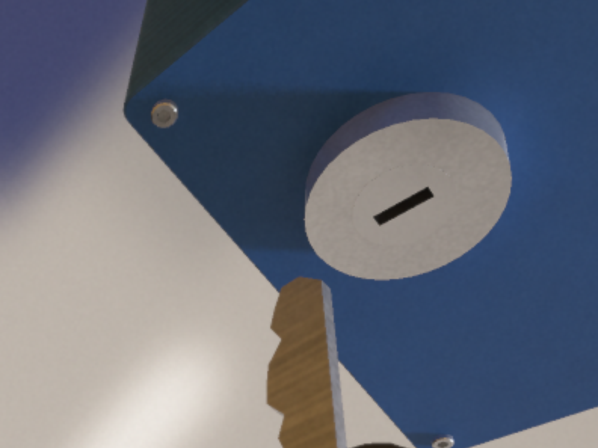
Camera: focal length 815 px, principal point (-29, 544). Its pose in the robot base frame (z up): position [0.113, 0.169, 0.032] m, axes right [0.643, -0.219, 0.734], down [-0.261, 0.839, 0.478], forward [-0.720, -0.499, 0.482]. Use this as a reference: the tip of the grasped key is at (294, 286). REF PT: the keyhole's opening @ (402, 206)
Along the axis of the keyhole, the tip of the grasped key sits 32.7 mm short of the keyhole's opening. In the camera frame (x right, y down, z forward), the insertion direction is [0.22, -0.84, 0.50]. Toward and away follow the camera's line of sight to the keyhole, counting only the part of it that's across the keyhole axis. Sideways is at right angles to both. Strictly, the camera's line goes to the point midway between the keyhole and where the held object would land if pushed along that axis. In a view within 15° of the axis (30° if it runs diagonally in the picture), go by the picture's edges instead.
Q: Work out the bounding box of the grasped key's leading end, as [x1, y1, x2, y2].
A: [281, 276, 308, 296]
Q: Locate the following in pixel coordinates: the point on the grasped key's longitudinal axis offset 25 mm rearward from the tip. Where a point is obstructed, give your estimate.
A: (305, 440)
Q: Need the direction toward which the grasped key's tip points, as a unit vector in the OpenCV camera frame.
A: [0.16, -0.83, 0.53]
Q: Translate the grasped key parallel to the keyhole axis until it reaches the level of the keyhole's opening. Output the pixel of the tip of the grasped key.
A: (299, 132)
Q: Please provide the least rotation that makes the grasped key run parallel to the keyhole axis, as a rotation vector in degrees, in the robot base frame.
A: [-1, 0, 3]
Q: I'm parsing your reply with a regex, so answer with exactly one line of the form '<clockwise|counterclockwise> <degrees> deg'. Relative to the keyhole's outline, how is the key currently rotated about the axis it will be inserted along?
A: counterclockwise 3 deg
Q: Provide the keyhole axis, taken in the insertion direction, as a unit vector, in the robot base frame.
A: [0.00, -1.00, 0.00]
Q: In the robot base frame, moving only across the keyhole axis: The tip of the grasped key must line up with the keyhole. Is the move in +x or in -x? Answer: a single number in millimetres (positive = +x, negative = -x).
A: 5.2
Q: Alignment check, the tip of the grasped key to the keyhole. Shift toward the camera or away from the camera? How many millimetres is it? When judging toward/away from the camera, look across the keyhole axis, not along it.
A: away, 15.7 mm
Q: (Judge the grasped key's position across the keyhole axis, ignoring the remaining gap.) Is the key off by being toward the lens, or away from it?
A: Toward the lens, 15.7 mm.
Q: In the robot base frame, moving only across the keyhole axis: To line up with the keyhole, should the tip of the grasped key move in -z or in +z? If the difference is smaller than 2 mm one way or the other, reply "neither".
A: +z
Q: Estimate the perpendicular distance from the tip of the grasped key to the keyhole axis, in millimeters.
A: 20.7 mm
